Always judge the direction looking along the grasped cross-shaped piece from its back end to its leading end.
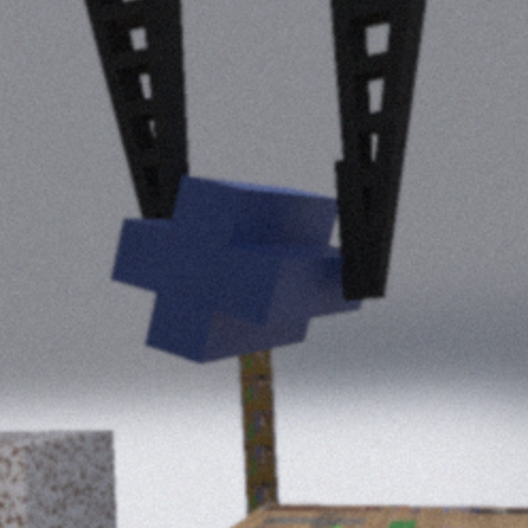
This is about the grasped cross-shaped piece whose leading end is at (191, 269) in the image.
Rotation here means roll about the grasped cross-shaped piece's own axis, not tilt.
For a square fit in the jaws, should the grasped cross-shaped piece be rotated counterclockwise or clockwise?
Clockwise
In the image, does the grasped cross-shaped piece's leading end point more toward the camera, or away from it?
Toward
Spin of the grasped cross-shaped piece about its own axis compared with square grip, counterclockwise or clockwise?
Counterclockwise
